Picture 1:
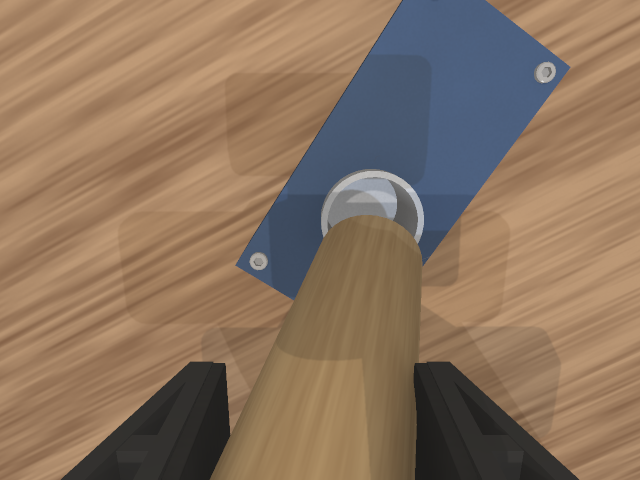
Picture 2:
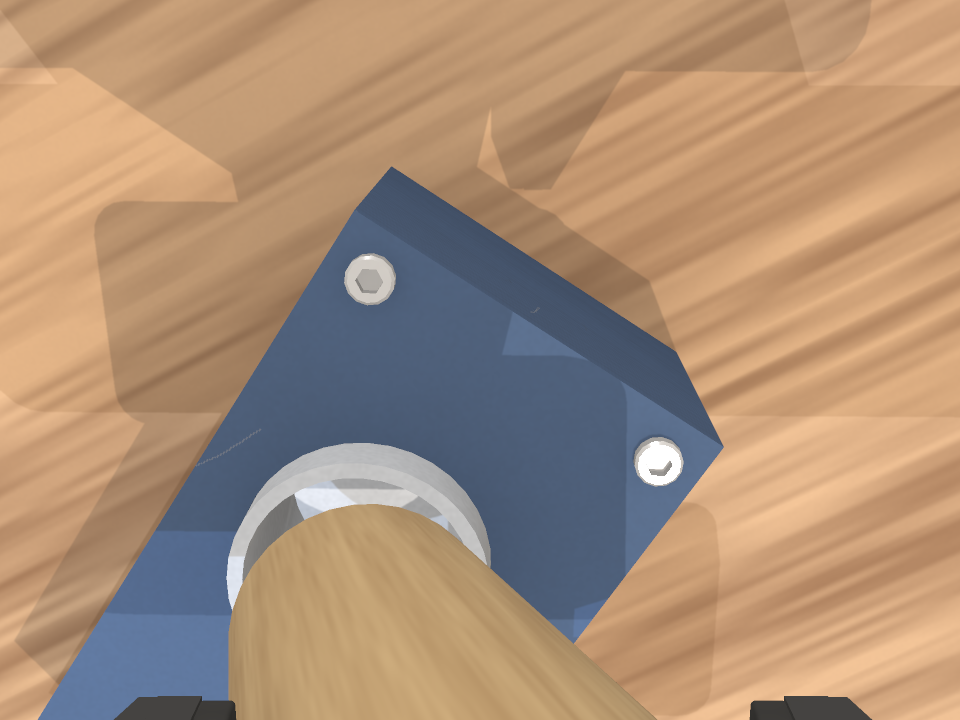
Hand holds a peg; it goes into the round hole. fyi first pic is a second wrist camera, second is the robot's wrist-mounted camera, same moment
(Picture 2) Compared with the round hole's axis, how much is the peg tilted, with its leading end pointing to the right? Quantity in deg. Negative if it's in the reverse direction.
-10
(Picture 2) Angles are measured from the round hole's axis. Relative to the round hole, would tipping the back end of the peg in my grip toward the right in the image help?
No
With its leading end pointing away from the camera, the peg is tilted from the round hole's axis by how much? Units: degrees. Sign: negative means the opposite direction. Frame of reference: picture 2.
18
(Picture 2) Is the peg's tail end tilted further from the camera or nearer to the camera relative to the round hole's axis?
Nearer
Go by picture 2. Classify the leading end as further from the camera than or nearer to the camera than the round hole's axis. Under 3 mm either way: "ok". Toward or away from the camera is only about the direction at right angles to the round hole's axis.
Nearer
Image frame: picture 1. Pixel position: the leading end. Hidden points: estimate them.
(370, 257)
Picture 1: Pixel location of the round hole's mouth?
(372, 222)
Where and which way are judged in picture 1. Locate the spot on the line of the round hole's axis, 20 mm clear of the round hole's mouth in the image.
(383, 238)
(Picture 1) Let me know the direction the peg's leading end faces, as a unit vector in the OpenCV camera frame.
[0.23, -0.47, 0.85]
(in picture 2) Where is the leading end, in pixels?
(362, 631)
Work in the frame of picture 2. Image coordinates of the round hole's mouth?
(358, 586)
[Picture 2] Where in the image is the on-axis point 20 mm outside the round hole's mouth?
(331, 681)
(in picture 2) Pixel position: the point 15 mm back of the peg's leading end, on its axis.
(383, 676)
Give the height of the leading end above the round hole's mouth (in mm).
19
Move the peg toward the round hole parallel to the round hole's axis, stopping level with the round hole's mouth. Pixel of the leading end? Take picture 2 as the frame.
(383, 545)
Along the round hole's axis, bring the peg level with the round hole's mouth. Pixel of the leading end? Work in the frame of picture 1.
(361, 239)
